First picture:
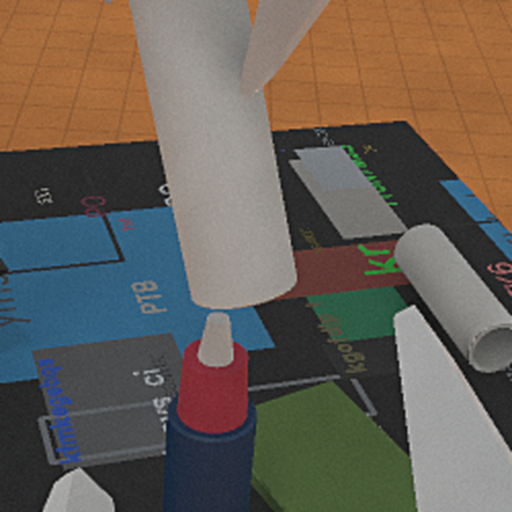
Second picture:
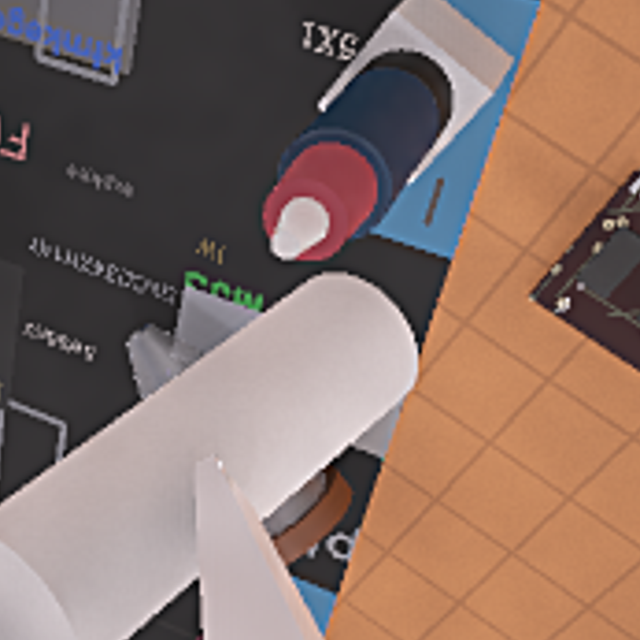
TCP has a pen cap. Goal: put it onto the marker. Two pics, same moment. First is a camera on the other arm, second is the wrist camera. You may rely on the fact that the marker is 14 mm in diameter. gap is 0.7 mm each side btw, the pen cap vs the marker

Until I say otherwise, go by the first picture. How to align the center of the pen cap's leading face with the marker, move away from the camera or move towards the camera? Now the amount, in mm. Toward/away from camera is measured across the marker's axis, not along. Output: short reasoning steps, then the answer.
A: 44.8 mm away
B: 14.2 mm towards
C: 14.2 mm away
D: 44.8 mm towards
The first picture: leading end at [244, 288], marker at [218, 318]
The second picture: leading end at [354, 339], marker at [285, 245]
Let g be the gap along the axis, d the offset away from the first picture's camera, and s the offset to the right in the first picture
s ≈ 4.3 mm
In the first picture it looks 5.3 mm out along the axis: 0.82 g + 0.57 d - 0.01 s = 5.3
In the second picture it looks 14.0 mm across the axis (right is positive): -1.0 d - 0.05 s = 14.0
Solving: g = 16.4 mm, d = -14.2 mm
=> C

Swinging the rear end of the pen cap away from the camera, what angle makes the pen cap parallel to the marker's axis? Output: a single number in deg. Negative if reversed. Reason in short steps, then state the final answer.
If it were straight, the pen cap would be seen about 57° from end-on
It's seen about 71° from end-on
Its rear end leans 71 - 57 = 14° away from the camera, so its leading end points towards the camera
=> -14

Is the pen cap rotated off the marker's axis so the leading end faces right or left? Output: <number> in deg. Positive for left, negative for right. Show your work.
Leading end at [244, 288]
30 mm back along its center line: [211, 119]
If it were straight, that would be at [257, 131]
The difference has a component of 46.8 px left
At about 6.19 px/mm, that's 46.8 / 6.19 = 7.6 mm
Its rear end leans asin(7.6 / 30) = 15° that way, so its leading end points right
=> -15
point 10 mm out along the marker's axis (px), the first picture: [221, 273]
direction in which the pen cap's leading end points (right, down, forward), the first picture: [0.18, 0.93, 0.31]
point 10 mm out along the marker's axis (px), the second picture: [261, 275]
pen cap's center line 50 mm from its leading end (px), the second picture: [71, 565]
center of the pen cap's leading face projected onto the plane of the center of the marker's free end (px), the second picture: [387, 284]
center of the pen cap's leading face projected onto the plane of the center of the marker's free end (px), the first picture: [238, 365]

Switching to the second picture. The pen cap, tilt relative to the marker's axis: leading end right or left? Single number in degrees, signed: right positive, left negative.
18

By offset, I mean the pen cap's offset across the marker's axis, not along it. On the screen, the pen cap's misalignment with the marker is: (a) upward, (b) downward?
(b) downward

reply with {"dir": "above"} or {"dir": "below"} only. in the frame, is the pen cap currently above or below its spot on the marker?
{"dir": "below"}
